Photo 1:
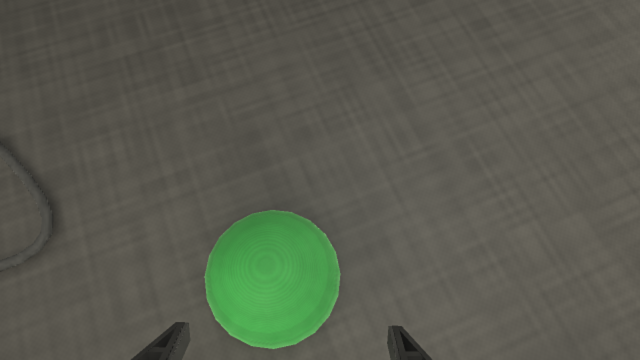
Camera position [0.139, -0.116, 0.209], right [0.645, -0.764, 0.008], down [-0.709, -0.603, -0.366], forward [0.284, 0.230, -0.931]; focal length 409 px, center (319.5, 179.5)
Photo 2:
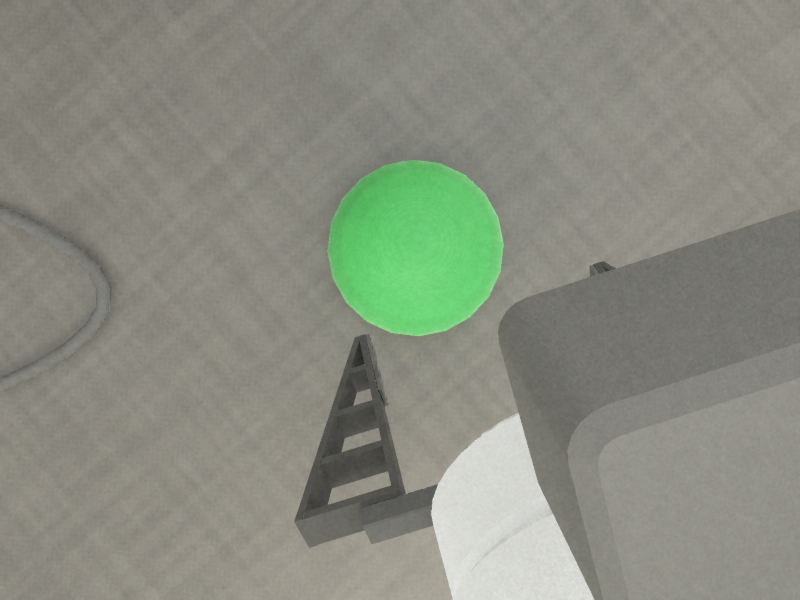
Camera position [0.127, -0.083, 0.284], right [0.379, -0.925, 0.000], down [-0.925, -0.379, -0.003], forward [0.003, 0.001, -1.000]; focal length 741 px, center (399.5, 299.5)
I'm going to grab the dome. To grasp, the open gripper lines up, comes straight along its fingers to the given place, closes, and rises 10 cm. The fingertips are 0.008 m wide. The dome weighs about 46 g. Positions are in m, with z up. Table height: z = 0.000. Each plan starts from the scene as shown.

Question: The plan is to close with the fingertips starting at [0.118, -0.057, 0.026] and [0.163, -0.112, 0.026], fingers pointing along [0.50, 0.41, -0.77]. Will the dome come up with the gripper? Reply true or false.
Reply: false

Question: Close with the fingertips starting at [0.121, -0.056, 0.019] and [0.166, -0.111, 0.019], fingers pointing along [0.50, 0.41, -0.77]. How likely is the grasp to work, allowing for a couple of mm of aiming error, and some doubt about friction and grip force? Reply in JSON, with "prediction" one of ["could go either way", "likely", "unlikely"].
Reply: {"prediction": "could go either way"}
